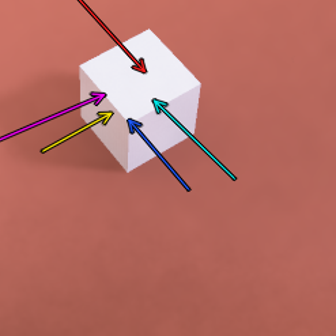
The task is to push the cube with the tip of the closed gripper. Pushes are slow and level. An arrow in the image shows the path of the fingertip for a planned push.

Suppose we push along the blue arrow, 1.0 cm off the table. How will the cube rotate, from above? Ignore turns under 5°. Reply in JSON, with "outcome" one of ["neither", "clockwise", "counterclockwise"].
{"outcome": "clockwise"}
